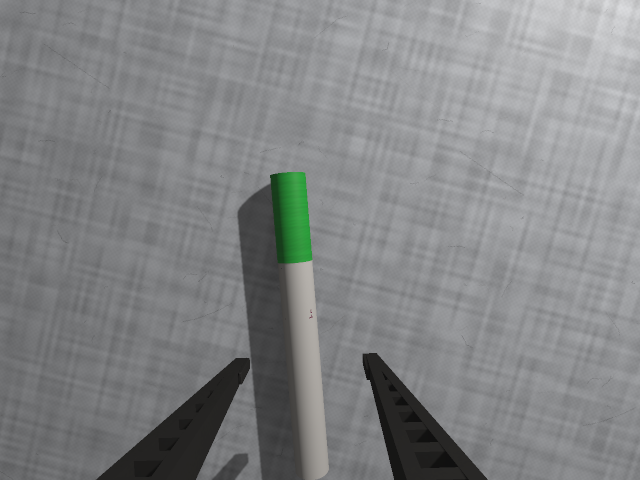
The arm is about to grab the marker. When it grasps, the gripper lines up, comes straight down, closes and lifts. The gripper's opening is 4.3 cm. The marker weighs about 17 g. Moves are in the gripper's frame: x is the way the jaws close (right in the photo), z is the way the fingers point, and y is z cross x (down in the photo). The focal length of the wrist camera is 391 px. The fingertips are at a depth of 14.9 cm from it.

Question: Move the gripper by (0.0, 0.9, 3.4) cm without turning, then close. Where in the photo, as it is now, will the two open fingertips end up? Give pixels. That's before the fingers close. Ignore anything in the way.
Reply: (264, 353) and (356, 350)

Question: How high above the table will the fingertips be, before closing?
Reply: 0.8 cm

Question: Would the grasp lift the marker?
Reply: Yes

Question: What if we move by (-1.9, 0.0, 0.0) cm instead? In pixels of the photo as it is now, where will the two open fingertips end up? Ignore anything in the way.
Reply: (199, 364) and (311, 360)

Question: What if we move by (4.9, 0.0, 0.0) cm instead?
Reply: (379, 358) and (493, 354)

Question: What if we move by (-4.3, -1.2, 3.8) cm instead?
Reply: (174, 311) and (263, 308)

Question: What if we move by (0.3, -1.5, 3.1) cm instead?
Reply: (267, 304) and (360, 301)
